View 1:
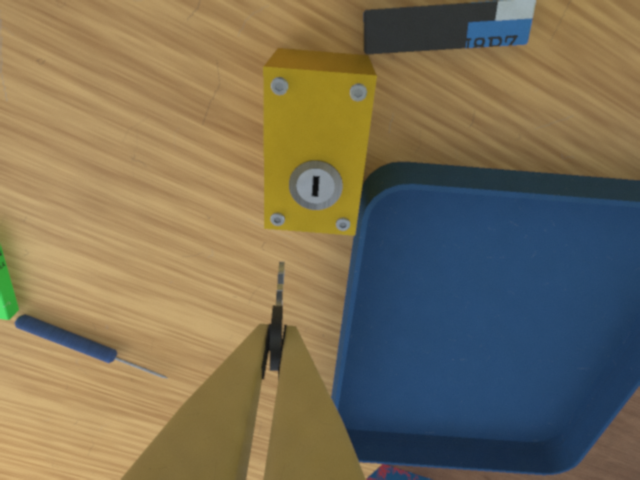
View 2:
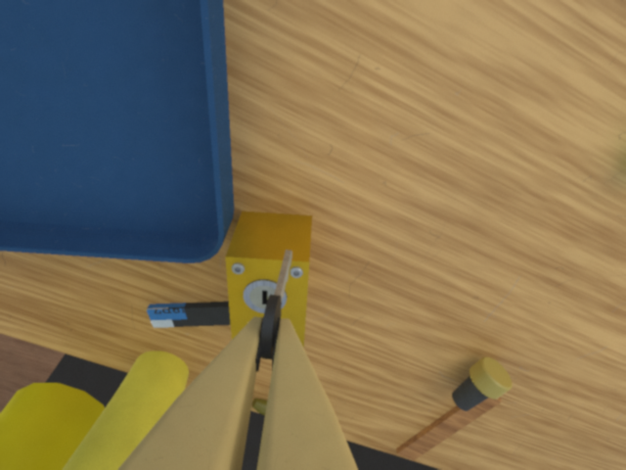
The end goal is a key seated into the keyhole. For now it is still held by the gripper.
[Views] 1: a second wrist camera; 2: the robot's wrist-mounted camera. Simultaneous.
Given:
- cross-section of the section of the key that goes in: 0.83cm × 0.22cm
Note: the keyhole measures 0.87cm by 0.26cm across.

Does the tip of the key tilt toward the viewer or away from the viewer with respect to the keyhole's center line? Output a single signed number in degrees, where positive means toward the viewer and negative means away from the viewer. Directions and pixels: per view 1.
-1
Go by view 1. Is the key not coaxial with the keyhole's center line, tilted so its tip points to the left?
Yes
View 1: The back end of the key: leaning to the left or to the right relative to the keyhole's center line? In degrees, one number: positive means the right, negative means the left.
+4
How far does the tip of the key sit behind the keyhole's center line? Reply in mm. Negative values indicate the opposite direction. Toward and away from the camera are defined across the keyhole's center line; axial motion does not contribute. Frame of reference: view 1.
+32.2
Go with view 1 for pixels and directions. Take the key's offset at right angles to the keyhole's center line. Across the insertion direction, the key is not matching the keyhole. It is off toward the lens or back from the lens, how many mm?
Back from the lens, 32.2 mm.
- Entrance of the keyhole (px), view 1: (315, 186)
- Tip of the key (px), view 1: (281, 263)
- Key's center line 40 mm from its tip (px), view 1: (276, 337)
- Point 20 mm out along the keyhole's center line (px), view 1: (313, 212)
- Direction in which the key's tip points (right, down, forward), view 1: [-0.03, -0.54, 0.84]
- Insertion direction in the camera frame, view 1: [0.03, -0.54, 0.84]
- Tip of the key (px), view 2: (289, 254)
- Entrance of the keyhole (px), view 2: (264, 297)
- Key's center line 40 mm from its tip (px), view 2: (271, 326)
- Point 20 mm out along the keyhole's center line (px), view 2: (258, 329)
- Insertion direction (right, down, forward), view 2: [0.03, -0.54, 0.84]
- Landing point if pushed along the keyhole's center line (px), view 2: (290, 243)
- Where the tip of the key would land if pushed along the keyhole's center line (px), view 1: (284, 252)
